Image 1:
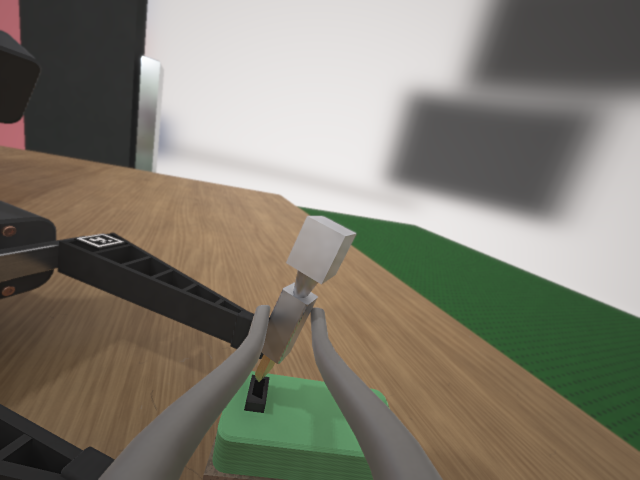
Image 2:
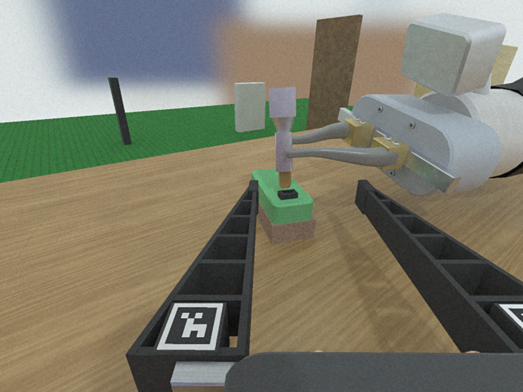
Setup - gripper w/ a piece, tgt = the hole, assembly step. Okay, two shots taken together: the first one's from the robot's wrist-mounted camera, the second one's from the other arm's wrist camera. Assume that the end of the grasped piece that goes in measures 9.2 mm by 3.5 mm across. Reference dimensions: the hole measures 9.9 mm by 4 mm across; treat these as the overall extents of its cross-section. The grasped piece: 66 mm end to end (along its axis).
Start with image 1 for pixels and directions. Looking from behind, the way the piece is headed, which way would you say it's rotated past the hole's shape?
Clockwise.

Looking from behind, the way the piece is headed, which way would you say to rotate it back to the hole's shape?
Counterclockwise.

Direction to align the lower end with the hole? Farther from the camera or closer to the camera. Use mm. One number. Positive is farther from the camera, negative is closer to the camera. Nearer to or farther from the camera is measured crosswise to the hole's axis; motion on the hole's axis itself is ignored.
-3

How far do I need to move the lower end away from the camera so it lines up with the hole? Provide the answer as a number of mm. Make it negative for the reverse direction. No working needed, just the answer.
-3

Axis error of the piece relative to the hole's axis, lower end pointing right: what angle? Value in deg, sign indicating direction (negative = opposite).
-12

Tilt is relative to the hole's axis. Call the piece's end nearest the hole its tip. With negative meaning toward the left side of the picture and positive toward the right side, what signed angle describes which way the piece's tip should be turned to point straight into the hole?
+12°

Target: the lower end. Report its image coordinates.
[260, 376]

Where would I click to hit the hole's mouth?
[258, 387]

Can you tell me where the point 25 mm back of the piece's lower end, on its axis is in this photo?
[286, 323]

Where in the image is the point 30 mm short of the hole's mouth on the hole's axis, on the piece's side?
[273, 320]

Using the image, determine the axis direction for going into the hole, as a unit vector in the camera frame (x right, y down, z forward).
[-0.22, 0.94, 0.25]

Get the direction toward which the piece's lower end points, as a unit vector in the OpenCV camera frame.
[-0.42, 0.88, 0.22]

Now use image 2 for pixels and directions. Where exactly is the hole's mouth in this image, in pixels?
[287, 191]

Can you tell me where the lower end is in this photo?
[284, 188]

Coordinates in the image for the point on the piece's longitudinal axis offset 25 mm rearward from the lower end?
[284, 152]

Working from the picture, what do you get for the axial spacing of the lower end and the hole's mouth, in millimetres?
3

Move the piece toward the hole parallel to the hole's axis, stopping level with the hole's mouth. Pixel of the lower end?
[284, 192]

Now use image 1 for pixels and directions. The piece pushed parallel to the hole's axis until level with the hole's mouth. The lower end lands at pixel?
[259, 382]
